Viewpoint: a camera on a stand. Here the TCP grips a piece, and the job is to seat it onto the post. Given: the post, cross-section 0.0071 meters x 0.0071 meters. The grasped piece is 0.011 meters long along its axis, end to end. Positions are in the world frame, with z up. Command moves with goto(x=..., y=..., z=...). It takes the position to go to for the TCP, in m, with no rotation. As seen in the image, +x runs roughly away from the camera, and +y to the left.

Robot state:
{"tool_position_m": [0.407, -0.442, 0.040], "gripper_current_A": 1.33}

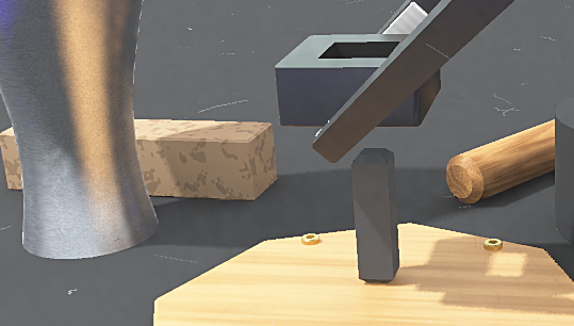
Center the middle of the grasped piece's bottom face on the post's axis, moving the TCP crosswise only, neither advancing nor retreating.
goto(x=0.407, y=-0.443, z=0.040)
